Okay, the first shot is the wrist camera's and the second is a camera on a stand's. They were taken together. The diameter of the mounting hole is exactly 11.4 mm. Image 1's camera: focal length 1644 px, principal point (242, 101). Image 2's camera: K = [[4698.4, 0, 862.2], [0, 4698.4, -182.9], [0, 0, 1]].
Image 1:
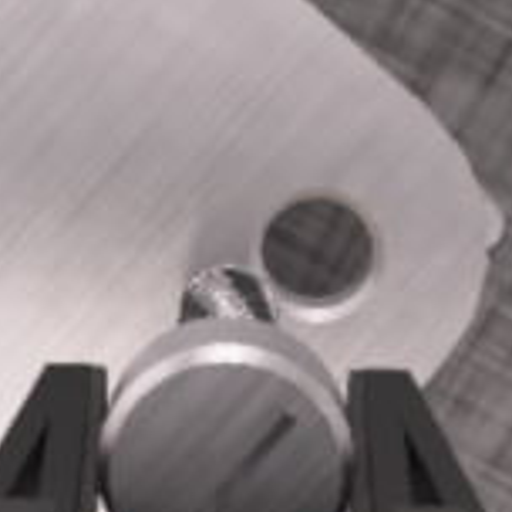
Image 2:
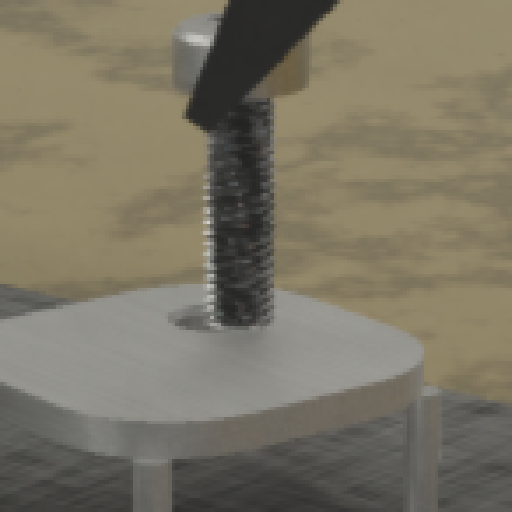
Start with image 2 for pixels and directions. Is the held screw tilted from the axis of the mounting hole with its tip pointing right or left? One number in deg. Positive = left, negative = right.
0

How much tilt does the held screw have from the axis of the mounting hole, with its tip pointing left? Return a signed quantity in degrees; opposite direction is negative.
0

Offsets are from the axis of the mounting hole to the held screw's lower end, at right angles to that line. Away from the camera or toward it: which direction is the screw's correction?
Away from the camera.
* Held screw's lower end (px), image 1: (228, 312)
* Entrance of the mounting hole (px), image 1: (317, 255)
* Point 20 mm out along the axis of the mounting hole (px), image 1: (328, 311)
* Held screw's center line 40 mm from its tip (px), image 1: (225, 459)
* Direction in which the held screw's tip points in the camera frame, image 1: [0.00, -0.15, 0.99]
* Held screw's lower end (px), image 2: (239, 322)
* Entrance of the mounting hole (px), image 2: (214, 317)
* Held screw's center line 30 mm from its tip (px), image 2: (240, 115)
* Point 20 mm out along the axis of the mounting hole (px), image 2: (215, 181)
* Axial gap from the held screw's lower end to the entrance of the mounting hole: 2.1 mm
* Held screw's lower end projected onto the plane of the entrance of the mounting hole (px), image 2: (239, 337)
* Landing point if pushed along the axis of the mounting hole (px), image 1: (228, 306)

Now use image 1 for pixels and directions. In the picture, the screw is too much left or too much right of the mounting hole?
Too much left

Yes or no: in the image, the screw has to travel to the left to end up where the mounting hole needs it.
No
